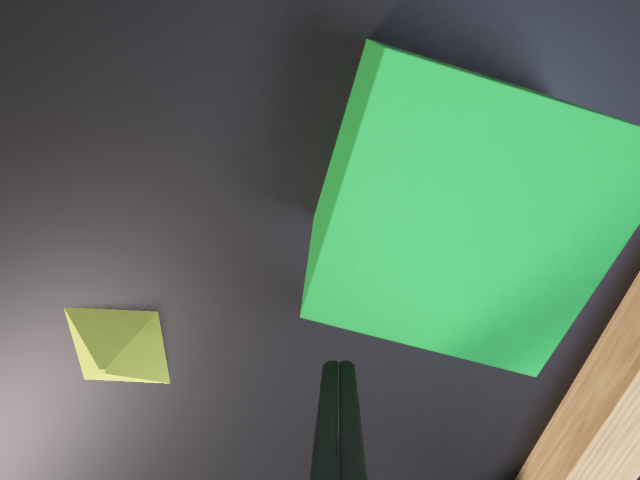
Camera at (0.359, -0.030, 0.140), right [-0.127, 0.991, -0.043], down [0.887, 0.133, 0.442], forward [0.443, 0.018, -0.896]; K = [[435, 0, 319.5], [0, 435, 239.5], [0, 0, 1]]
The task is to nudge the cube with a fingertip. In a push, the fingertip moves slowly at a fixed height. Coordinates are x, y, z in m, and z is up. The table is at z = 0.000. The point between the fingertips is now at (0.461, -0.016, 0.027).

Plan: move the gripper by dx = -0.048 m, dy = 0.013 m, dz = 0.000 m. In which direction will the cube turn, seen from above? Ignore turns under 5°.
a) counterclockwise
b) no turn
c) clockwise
b
